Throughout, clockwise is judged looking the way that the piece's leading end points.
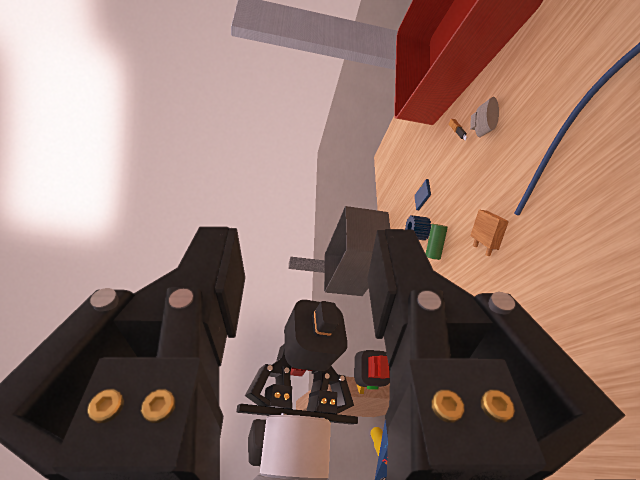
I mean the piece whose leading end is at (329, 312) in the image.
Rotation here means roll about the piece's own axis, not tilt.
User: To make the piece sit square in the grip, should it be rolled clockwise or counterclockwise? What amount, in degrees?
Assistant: Counterclockwise, 2 degrees
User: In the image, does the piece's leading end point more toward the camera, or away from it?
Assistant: Toward
